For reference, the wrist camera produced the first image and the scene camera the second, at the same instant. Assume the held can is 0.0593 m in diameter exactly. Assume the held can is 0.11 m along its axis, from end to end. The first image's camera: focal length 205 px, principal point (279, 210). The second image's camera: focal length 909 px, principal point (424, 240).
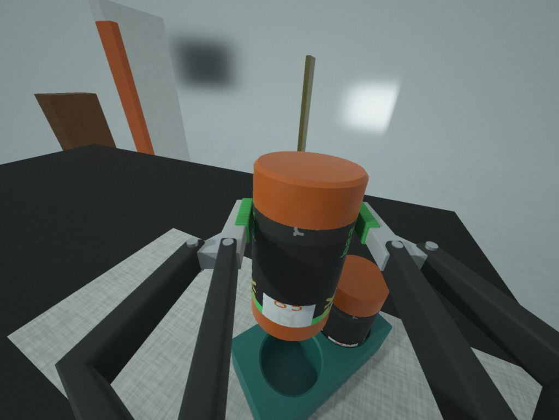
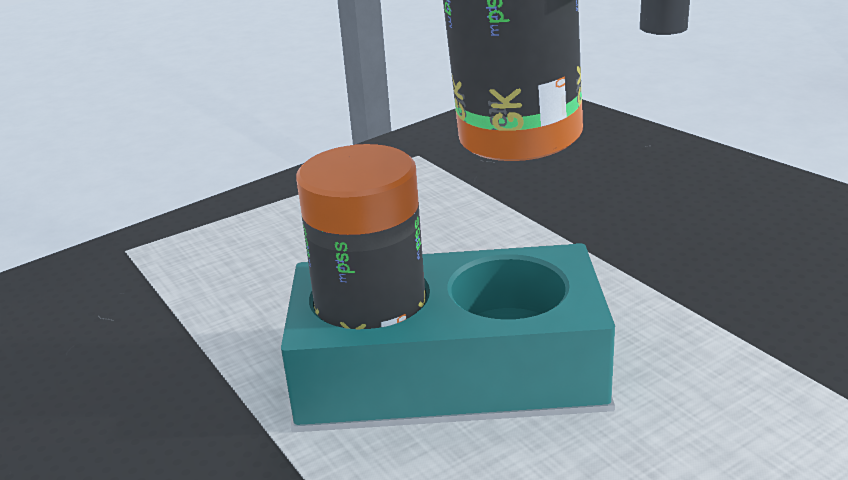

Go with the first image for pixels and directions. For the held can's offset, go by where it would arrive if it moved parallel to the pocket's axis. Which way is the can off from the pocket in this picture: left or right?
left

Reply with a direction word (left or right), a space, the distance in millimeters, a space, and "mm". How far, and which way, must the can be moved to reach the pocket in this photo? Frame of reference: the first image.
right 7.7 mm

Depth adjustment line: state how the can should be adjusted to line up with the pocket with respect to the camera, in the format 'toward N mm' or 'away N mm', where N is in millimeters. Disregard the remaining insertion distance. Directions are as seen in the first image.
away 2.0 mm

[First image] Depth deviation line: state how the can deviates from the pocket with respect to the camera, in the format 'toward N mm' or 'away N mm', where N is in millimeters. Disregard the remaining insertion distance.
toward 2.0 mm

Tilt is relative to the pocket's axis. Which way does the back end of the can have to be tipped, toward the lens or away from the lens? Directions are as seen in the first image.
Toward the lens

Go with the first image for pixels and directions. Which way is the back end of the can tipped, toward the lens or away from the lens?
Away from the lens
